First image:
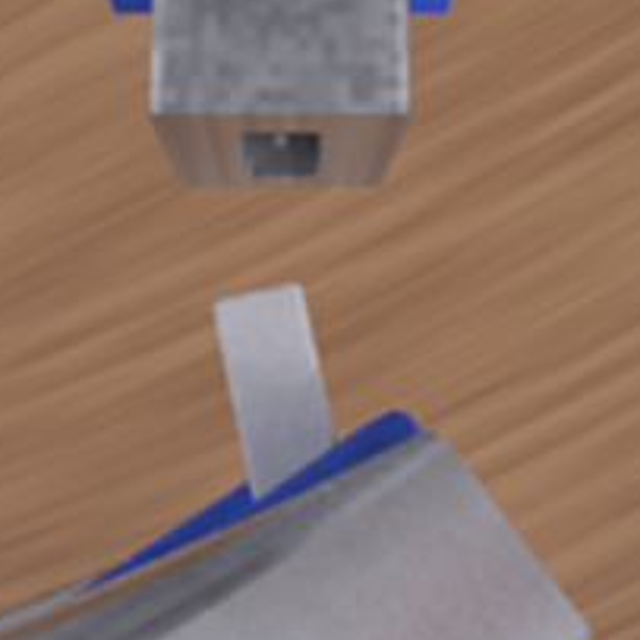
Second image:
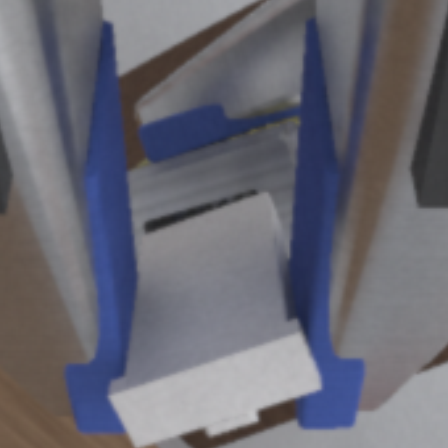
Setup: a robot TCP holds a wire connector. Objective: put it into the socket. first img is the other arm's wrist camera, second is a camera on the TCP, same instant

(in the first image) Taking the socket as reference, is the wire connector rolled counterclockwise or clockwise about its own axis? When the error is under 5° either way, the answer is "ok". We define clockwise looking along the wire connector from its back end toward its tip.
ok

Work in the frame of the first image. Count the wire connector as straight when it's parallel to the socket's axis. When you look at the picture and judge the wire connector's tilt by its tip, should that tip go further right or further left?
The tip should go further right.

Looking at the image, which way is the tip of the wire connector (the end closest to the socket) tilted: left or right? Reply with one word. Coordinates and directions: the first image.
left

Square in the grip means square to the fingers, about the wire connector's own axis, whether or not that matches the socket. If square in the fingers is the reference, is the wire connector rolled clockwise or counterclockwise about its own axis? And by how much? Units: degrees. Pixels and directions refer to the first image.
20° counterclockwise

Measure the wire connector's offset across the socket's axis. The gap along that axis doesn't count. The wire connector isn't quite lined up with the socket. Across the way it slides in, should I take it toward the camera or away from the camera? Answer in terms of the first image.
away

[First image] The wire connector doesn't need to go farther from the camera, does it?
Yes, it does.

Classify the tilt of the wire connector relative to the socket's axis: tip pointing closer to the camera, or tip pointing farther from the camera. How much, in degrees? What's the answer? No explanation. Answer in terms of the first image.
8° farther

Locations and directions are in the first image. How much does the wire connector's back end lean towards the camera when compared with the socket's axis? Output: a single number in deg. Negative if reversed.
+8

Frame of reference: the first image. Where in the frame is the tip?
(261, 315)

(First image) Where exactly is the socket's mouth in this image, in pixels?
(280, 156)

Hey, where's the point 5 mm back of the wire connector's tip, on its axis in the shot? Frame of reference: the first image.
(280, 401)

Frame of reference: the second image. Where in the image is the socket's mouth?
(205, 226)

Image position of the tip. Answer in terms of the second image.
(212, 232)

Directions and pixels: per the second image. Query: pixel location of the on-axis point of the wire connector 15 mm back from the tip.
(213, 305)

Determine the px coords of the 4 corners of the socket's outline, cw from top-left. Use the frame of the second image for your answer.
(141, 222), (256, 188), (270, 230), (156, 262)

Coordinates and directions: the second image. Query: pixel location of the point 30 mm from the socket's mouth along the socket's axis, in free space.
(128, 321)

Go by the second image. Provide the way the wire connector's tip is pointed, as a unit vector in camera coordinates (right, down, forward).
[-0.03, -0.48, 0.88]

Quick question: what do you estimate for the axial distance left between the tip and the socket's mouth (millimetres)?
10

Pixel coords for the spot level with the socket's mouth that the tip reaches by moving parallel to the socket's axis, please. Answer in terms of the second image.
(230, 208)

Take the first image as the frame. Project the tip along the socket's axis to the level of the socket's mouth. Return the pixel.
(262, 145)
